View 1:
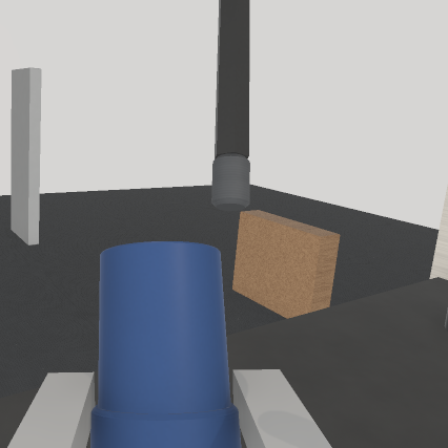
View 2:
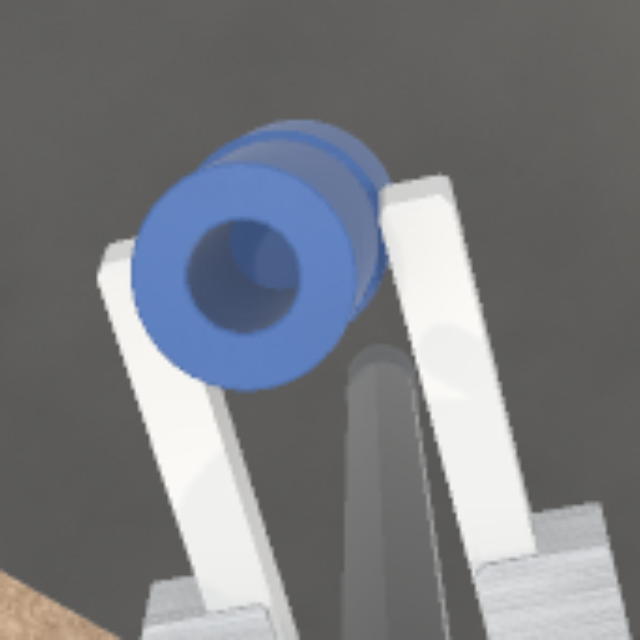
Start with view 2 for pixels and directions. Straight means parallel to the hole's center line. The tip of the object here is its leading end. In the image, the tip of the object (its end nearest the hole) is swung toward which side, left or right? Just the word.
left
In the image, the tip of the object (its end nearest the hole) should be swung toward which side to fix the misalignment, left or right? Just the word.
right
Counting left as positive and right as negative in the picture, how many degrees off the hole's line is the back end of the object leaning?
-5°
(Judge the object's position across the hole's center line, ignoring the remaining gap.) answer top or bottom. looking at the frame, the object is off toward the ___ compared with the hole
bottom
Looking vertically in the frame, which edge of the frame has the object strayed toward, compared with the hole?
The bottom edge
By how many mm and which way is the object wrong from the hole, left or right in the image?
18.3 mm right
